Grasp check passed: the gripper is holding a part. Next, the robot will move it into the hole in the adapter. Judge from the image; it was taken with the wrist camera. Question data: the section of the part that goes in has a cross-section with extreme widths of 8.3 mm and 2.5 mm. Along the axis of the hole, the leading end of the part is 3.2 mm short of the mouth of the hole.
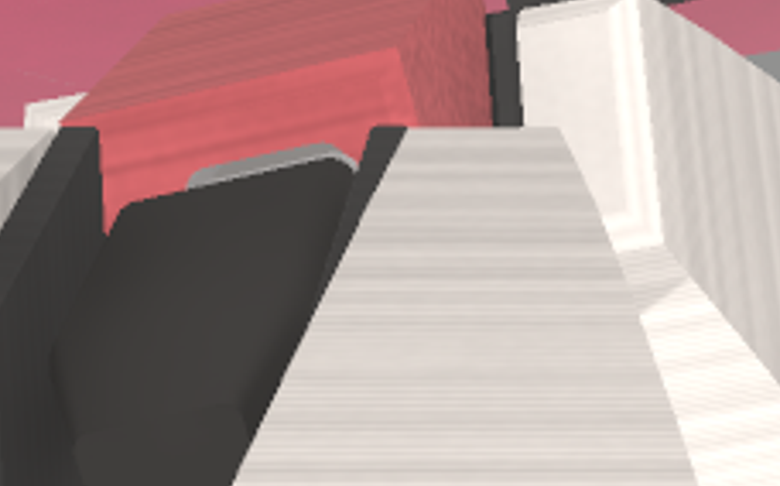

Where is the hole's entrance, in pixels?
[267, 181]
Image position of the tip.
[279, 187]
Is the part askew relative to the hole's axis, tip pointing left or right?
left
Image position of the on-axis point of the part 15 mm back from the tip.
[223, 332]
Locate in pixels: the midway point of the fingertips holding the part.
[243, 271]
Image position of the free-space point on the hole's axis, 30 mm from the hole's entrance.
[71, 446]
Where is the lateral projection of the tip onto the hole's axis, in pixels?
[250, 205]
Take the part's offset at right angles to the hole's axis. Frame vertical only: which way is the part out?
Toward the top
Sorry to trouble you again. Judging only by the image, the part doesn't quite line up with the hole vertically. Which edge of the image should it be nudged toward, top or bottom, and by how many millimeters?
Bottom, 1 mm
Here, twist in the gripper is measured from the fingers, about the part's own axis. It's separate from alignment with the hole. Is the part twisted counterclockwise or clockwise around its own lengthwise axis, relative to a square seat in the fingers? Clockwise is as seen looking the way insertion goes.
counterclockwise
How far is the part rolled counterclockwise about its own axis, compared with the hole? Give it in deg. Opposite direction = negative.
-1
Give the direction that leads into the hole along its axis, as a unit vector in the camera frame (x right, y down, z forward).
[0.09, -0.15, 0.98]
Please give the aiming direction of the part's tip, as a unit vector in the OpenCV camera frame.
[0.00, -0.23, 0.97]
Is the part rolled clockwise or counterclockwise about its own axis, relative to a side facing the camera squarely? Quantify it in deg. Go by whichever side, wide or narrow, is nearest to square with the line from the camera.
35° counterclockwise
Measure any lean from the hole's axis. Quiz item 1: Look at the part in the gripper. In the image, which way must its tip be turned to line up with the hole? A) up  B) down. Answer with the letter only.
B
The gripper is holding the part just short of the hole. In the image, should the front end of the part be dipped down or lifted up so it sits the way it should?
down
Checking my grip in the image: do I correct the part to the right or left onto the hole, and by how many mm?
Left, 1 mm
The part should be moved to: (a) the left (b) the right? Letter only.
a
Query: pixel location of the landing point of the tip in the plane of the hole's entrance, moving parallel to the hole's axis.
[296, 164]
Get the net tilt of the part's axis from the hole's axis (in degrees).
7
